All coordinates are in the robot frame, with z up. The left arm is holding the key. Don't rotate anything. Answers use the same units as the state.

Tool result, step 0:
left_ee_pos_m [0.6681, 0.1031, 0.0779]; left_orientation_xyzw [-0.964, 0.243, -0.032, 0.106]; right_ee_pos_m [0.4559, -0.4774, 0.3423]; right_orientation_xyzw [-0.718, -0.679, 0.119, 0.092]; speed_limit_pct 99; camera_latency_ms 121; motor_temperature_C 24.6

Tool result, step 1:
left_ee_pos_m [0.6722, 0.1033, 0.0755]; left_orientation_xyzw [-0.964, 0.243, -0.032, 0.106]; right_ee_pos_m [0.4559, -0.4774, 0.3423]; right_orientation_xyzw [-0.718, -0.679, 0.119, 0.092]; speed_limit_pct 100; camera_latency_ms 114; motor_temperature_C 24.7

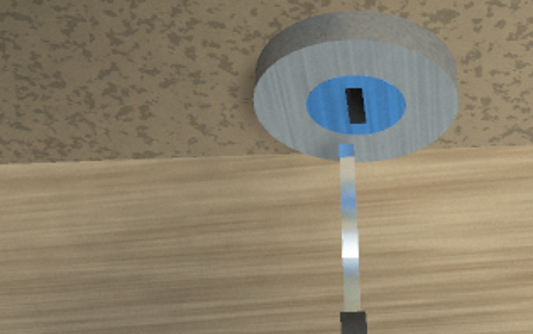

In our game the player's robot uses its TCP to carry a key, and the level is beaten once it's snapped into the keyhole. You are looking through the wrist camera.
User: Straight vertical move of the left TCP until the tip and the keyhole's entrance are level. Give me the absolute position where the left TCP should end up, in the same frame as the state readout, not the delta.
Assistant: [0.6722, 0.1033, 0.0714]

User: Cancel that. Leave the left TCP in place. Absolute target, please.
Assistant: [0.6722, 0.1033, 0.0755]
